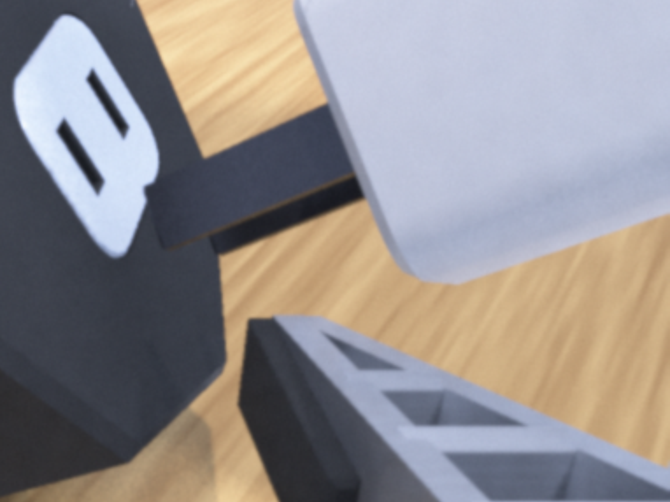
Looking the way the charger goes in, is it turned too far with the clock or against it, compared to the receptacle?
With it
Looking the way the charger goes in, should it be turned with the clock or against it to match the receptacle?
Against it
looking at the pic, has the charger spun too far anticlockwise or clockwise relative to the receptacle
clockwise
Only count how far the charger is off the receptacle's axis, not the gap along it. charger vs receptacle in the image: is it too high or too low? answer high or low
low
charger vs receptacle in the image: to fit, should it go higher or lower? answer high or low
high
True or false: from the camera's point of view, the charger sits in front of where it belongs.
True
